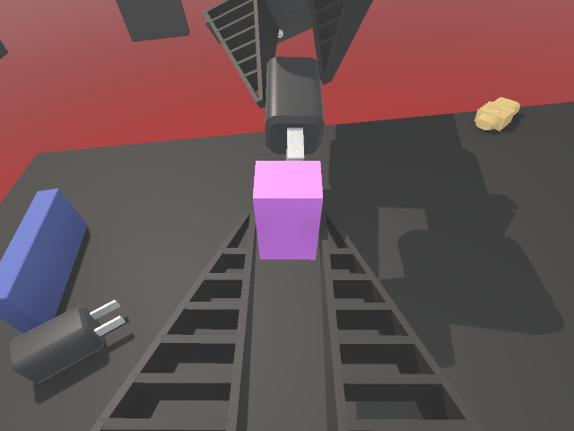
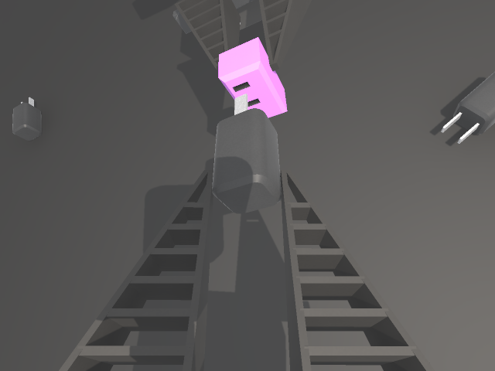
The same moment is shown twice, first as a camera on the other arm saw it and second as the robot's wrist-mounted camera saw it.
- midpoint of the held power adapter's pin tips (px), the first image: [294, 169]
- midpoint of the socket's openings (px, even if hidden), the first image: [295, 184]
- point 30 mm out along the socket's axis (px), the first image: [294, 132]
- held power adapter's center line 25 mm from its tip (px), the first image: [293, 123]
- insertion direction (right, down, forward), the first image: [0.00, 0.80, -0.60]
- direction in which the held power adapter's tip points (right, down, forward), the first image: [0.01, 0.86, -0.50]
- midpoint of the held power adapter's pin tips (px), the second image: [247, 105]
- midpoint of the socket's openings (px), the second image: [246, 95]
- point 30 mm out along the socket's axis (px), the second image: [249, 142]
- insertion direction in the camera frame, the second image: [-0.04, -0.88, 0.48]
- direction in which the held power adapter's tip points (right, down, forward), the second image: [0.00, -0.82, 0.57]
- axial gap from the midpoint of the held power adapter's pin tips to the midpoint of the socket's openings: 7 mm
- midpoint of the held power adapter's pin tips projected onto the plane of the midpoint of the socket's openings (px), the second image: [246, 94]
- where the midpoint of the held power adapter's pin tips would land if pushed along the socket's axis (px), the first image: [295, 184]
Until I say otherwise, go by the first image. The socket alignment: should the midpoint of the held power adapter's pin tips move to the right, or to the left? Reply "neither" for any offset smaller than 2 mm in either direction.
neither
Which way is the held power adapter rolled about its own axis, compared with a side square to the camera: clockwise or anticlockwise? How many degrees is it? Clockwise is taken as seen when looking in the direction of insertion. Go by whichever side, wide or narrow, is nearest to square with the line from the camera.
4° anticlockwise
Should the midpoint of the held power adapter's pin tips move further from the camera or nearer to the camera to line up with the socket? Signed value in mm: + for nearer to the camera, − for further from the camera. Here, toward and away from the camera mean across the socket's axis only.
0
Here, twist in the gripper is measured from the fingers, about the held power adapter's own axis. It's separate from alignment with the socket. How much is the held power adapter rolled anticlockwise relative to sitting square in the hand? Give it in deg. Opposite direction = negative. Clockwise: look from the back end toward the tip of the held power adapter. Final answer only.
27
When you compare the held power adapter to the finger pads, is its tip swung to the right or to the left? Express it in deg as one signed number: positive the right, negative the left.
0
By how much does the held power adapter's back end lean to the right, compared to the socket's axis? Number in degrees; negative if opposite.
-1
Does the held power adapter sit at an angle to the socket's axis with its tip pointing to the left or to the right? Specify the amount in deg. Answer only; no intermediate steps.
1° right
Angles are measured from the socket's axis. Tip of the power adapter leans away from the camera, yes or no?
Yes
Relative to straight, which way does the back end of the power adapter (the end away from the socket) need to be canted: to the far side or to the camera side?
Far side
